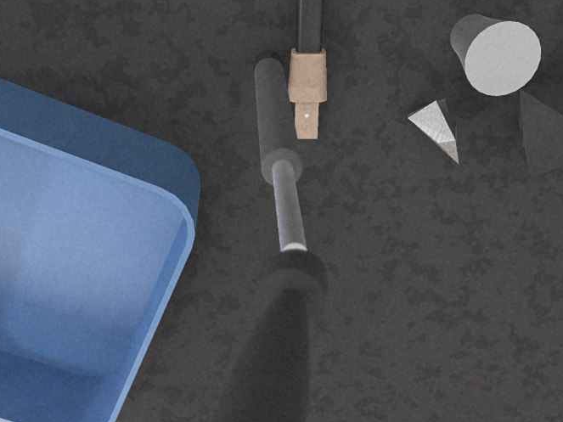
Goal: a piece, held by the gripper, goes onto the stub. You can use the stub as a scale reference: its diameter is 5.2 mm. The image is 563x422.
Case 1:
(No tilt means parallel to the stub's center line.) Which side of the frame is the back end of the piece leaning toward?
Left
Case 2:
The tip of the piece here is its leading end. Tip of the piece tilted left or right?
Right
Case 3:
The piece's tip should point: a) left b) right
a
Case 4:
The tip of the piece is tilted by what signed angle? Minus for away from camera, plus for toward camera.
-14°
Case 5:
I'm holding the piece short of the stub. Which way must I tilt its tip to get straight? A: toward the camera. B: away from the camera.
A
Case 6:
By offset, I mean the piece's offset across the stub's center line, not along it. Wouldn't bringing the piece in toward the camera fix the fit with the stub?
No
